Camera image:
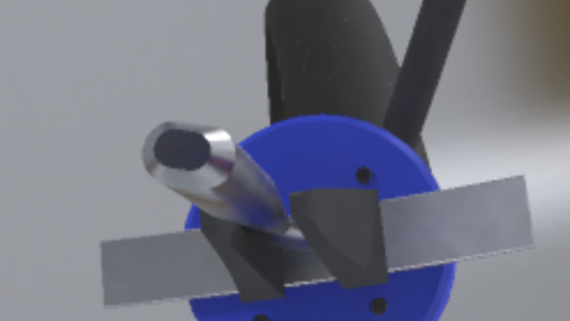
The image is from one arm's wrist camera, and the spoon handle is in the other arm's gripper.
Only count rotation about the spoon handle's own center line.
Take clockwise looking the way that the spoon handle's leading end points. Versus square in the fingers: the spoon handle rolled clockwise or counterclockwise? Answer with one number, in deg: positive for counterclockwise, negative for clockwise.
17
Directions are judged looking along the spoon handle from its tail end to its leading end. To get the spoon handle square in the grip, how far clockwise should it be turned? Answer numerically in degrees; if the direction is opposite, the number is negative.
17
